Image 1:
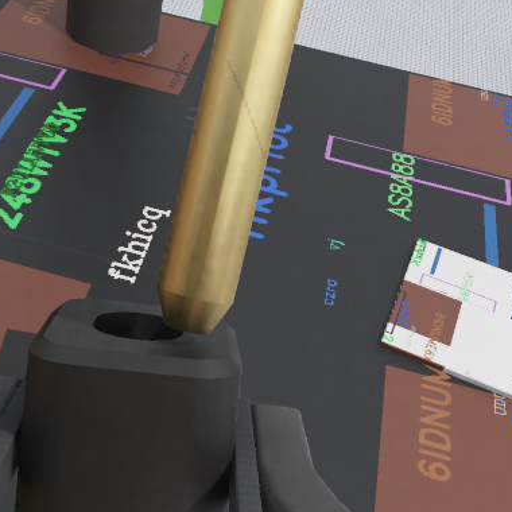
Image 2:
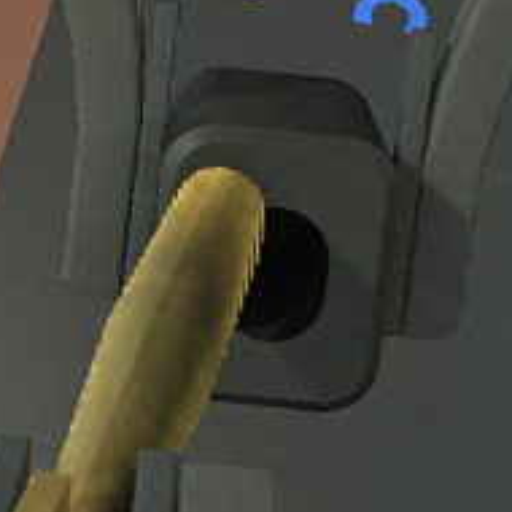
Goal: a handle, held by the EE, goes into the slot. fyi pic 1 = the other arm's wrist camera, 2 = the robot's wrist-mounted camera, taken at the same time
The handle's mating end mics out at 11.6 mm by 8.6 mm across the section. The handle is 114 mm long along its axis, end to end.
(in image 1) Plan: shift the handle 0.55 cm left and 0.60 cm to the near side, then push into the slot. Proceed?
No. That move goes the wrong way. Tilt the handle's back end 7.2 degrees left and 4.8 degrees to the near side, pivoting on its leading end. Move the handle 0.55 cm left and 0.60 cm to the far side. Then guide it straight in.
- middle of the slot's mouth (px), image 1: (138, 325)
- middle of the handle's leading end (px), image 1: (186, 327)
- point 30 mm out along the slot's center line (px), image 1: (164, 70)
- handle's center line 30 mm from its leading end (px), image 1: (248, 64)
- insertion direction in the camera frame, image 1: [-0.10, 0.99, 0.11]
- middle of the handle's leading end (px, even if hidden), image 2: (223, 213)
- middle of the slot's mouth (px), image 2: (273, 275)
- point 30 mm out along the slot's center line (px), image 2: (282, 374)
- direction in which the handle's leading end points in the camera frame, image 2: [0.17, -0.25, 0.95]
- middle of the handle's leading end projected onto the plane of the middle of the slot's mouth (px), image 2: (223, 209)
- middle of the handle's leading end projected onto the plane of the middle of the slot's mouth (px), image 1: (185, 342)
